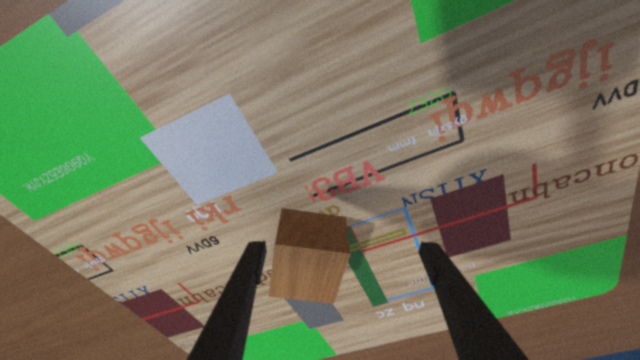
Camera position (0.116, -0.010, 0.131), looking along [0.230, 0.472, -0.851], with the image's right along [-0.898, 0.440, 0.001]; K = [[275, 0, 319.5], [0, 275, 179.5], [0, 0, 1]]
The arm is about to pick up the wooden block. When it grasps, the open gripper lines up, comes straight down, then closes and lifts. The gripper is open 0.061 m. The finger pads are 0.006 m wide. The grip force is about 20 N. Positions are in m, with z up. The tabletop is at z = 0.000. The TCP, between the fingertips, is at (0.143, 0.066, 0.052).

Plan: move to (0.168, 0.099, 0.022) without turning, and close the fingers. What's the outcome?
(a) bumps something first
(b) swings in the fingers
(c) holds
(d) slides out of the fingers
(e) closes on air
c

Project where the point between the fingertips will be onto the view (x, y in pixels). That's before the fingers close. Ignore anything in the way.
(321, 260)

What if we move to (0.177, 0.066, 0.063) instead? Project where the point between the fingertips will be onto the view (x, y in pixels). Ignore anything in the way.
(265, 293)

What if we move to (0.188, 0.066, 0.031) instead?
(257, 244)

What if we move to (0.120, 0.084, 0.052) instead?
(411, 256)
